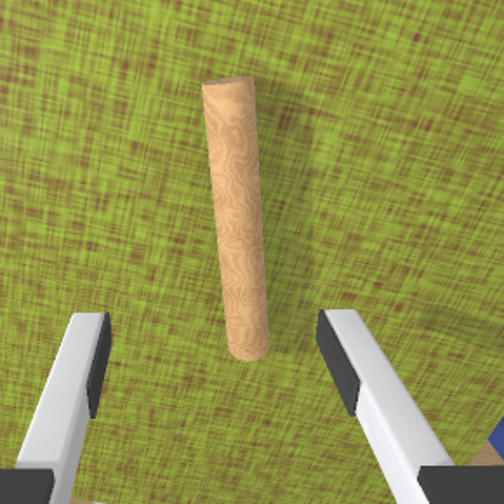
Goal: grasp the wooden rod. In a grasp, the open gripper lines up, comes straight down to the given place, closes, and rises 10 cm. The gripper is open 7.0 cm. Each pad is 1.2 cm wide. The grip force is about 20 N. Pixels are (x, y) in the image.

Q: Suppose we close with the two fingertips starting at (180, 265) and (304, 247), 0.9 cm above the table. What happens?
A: It's held firmly, and lifts cleanly.
